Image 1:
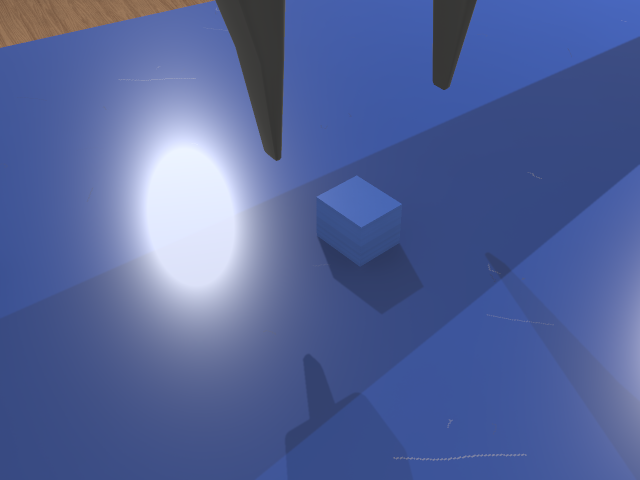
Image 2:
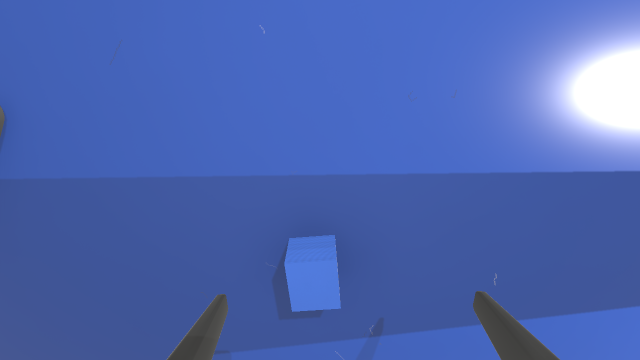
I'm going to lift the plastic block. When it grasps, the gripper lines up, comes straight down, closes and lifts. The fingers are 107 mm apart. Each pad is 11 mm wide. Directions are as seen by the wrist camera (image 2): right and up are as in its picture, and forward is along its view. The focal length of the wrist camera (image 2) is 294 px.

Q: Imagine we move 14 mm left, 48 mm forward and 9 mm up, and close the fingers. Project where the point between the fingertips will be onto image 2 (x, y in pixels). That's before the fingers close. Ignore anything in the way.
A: (319, 251)

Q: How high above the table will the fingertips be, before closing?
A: 9 mm

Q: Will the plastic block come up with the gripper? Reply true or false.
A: true

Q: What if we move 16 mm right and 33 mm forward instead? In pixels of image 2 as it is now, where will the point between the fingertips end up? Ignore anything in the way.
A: (372, 276)

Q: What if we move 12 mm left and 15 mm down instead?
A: (322, 335)

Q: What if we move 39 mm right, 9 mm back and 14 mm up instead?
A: (449, 275)

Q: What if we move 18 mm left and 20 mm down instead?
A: (308, 347)

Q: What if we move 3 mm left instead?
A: (343, 300)

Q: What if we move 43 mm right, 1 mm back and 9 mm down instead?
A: (449, 323)

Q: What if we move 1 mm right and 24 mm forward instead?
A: (346, 281)

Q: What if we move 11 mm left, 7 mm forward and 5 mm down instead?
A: (324, 305)
